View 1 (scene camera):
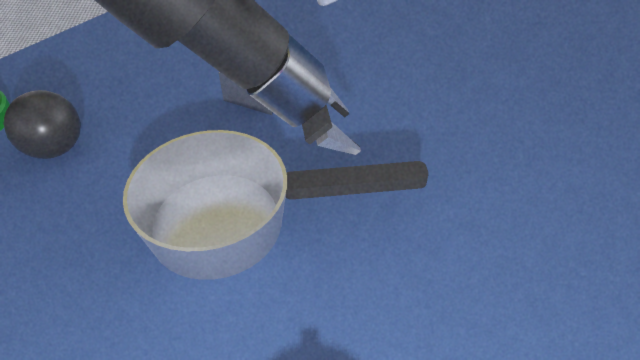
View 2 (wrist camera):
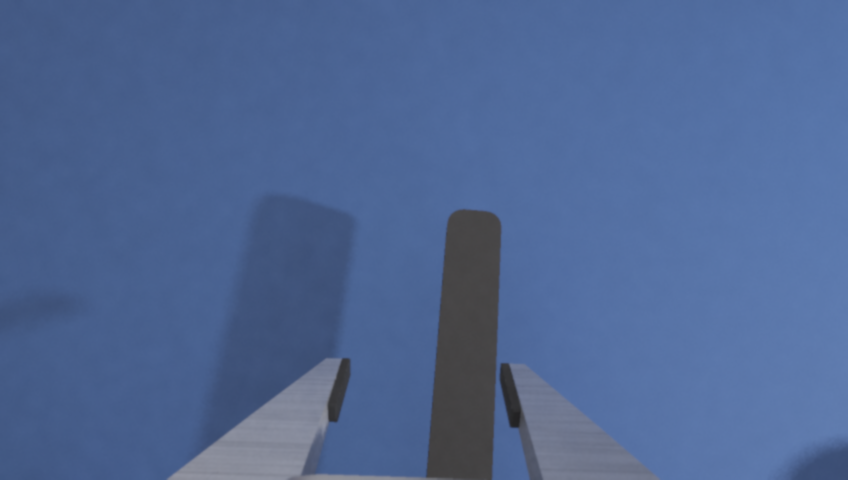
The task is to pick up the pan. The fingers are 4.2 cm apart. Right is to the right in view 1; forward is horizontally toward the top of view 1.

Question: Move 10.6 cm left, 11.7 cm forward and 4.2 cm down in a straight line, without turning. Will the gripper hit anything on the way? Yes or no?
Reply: No
